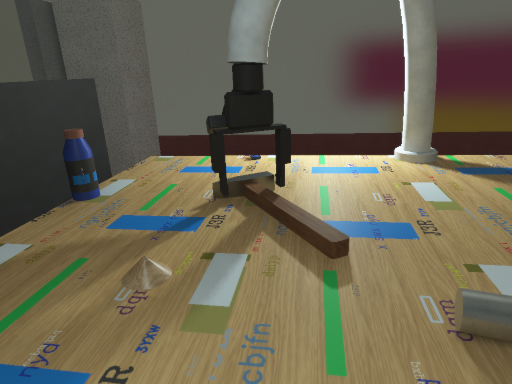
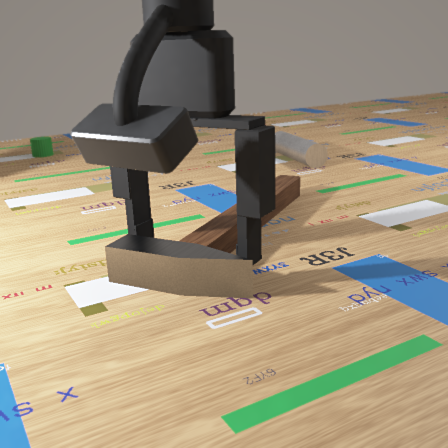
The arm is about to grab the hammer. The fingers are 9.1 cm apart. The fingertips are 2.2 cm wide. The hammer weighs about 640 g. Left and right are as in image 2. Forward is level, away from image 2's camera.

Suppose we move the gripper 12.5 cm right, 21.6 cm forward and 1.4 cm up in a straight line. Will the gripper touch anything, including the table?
No
